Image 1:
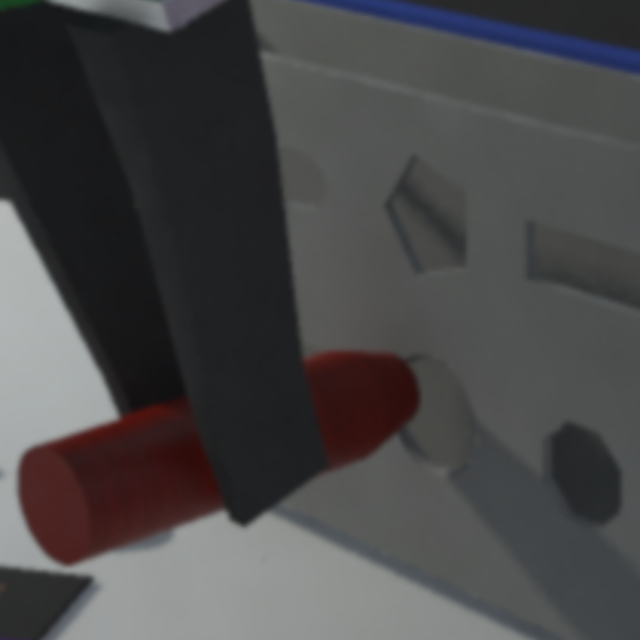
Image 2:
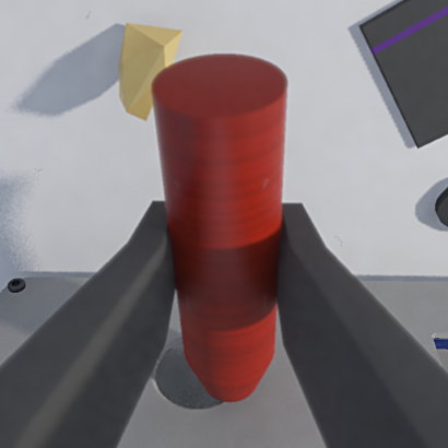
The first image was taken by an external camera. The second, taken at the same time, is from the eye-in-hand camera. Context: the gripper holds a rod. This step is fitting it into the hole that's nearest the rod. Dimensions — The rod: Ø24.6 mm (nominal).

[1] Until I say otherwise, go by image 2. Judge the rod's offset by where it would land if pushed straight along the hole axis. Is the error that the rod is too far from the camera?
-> No

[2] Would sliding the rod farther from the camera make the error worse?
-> No

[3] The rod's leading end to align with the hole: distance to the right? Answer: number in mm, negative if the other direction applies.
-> -9.6

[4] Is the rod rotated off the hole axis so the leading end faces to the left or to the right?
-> right

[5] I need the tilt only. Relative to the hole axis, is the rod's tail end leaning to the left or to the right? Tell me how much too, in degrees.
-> left, 2°

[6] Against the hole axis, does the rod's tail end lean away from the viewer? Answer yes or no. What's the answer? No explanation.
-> no

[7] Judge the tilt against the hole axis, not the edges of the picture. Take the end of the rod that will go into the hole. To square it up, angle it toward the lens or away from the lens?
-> Toward the lens

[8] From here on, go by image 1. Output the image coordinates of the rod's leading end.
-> (394,388)

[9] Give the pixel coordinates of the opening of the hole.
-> (432,416)

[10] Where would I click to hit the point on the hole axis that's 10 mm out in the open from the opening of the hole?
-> (397,429)

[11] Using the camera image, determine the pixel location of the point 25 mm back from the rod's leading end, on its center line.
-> (308,418)

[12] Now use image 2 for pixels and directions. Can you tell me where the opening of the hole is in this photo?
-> (197,369)

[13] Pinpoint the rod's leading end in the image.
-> (230,378)

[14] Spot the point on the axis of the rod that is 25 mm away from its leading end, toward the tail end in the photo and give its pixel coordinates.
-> (228,321)

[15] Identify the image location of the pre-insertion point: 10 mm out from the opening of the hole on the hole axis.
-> (196,347)

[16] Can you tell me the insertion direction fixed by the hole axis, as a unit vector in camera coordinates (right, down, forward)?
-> [0.01, 0.76, 0.65]

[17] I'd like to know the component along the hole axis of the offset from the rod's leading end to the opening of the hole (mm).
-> 1.9 mm

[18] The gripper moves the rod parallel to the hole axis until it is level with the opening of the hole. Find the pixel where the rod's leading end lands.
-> (230,382)

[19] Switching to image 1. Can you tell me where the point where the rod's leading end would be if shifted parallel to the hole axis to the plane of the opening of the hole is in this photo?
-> (401,386)
